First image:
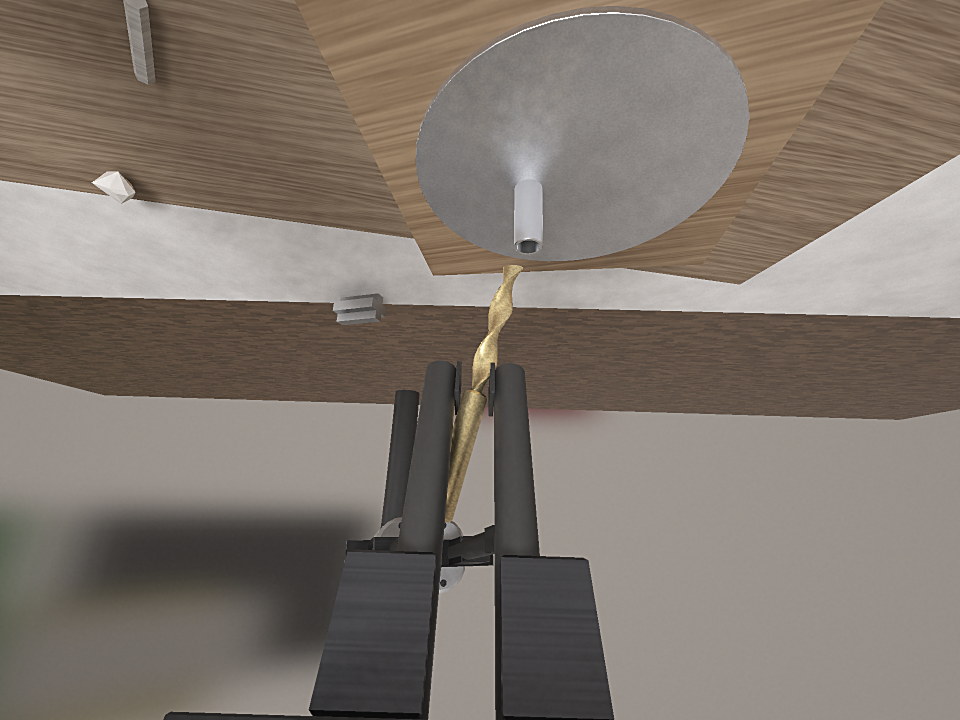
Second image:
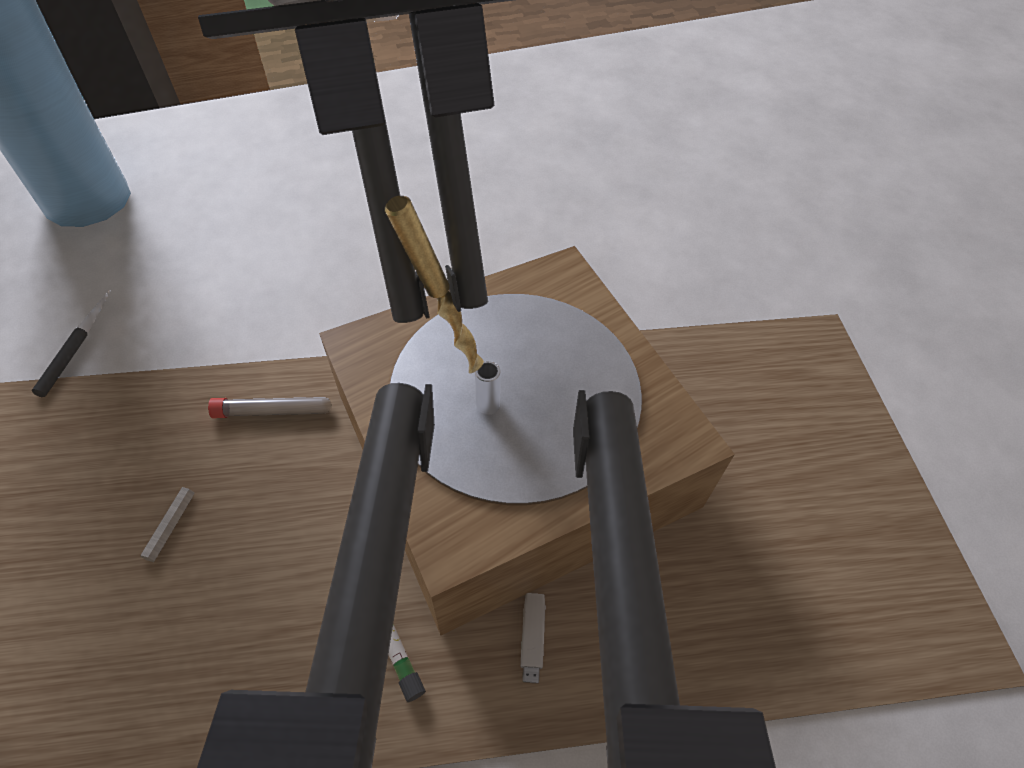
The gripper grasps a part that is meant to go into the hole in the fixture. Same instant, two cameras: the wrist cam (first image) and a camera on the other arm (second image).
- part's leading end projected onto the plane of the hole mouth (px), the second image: [476, 377]
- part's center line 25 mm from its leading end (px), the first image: [497, 320]
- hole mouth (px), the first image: [528, 247]
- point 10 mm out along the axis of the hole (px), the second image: [487, 358]
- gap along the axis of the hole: 8.9 mm
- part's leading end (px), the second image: [476, 366]

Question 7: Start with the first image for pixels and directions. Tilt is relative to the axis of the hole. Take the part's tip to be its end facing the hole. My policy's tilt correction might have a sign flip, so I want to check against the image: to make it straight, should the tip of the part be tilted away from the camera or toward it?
The tip should be tilted toward the camera.
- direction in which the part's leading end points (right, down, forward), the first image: [0.27, -0.91, 0.31]
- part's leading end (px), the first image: [513, 267]

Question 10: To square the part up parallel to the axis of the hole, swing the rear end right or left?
right

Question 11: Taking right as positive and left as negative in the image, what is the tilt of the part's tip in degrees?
14°

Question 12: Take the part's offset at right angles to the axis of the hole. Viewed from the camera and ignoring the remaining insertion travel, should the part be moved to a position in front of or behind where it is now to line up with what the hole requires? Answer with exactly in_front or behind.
in_front

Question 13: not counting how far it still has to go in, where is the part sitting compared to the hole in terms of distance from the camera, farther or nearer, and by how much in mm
farther, 1.6 mm
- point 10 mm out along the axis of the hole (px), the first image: [528, 267]
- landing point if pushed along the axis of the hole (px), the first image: [513, 249]
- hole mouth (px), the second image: [487, 370]

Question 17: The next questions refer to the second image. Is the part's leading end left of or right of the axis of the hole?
left

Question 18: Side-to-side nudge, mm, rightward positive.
5.4 mm
